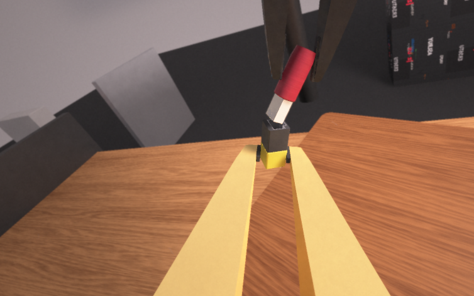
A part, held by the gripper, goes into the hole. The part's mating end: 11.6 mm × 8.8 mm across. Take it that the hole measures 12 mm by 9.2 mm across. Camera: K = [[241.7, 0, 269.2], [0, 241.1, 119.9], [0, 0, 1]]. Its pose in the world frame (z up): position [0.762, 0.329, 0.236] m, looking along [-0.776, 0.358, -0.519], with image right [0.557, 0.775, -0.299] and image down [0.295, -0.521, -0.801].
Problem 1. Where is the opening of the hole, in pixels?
(275, 124)

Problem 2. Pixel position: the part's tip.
(273, 118)

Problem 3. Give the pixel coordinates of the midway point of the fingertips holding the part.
(295, 79)

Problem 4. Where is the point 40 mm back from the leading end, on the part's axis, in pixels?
(302, 57)

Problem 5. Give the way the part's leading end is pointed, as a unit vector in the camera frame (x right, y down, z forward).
[-0.41, 0.87, 0.27]

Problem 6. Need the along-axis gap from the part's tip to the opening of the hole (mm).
4 mm

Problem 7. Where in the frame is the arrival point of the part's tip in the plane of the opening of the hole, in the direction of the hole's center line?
(273, 124)

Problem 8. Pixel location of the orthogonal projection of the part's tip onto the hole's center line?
(276, 118)

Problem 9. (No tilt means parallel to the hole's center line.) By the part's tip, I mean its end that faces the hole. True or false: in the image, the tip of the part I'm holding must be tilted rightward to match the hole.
True

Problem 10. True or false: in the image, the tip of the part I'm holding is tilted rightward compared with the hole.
False

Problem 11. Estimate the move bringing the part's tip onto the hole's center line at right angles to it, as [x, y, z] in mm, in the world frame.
[0.8, 1.4, -0.6]

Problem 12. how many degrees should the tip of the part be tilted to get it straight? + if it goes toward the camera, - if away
-12°

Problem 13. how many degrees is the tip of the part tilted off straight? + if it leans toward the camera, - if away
+12°

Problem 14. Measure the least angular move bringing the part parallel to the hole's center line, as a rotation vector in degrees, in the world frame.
[22, -4, -2]

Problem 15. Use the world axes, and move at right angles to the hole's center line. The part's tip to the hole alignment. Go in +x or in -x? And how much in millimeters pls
+x, 1 mm

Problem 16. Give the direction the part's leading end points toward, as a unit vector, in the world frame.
[-0.18, -0.67, -0.72]
